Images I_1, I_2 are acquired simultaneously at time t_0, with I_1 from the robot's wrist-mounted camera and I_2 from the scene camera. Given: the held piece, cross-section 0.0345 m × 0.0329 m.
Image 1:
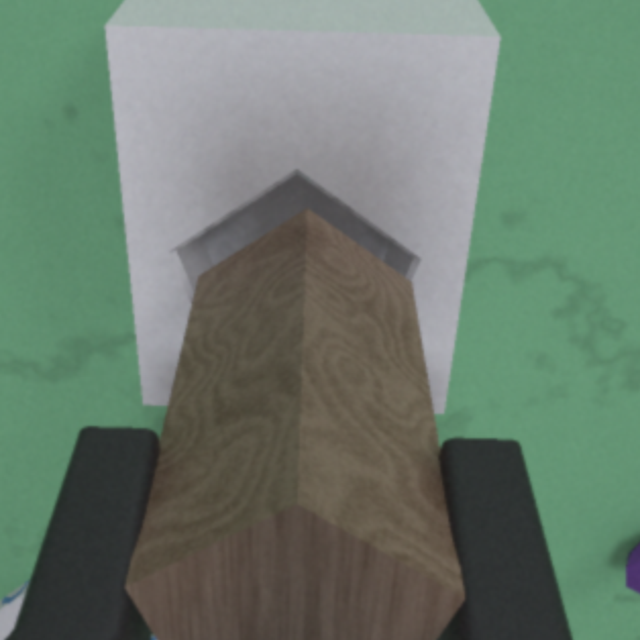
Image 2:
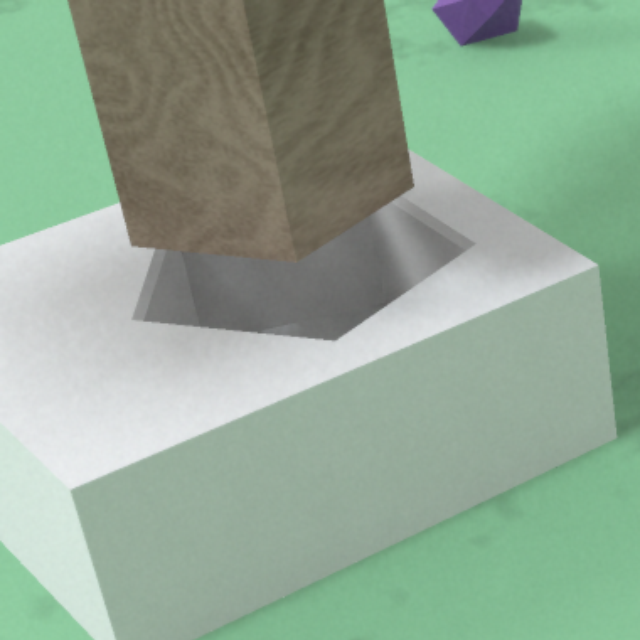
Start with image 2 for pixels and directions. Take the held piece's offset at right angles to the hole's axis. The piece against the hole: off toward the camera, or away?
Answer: away

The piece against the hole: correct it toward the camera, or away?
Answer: toward the camera

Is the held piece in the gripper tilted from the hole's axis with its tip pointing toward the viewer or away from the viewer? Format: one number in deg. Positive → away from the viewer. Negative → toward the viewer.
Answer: 0
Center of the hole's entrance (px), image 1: (294, 290)
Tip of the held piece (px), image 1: (304, 308)
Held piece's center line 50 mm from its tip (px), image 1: (296, 532)
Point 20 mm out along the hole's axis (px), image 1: (291, 356)
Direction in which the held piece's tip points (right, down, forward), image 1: [0.02, -0.57, 0.82]
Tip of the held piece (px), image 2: (266, 196)
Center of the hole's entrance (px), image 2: (296, 255)
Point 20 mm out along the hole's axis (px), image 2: (265, 107)
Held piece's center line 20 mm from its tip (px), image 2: (233, 42)
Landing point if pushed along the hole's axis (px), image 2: (278, 254)
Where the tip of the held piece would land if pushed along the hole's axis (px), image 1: (304, 283)

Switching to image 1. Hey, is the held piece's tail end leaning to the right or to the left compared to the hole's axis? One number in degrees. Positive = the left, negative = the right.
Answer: 0
